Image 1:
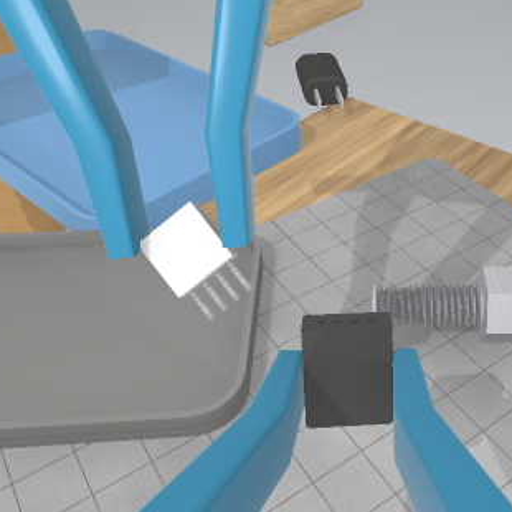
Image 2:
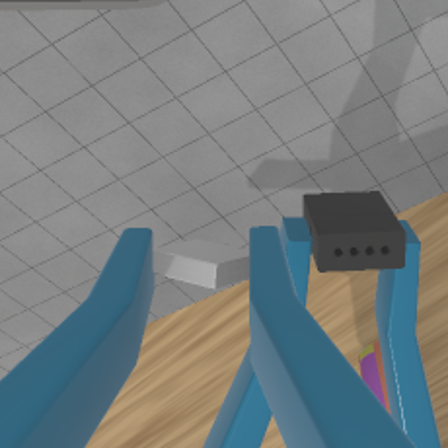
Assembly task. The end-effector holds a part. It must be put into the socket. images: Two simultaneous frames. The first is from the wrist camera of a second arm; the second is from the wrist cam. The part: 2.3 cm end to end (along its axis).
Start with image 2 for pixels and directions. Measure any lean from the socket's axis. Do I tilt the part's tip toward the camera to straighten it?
Yes.

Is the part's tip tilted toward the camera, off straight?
No.

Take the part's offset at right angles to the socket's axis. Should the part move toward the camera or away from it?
away

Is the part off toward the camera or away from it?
toward

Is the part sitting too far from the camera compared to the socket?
No

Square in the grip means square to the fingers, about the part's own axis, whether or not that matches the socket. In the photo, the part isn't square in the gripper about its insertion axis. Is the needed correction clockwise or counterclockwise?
Counterclockwise

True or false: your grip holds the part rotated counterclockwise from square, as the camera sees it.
False

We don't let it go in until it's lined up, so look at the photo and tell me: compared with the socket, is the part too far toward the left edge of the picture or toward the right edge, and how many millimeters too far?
Toward the left edge, 23.0 mm

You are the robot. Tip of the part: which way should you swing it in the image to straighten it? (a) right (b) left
b

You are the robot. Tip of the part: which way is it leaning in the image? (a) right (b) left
a
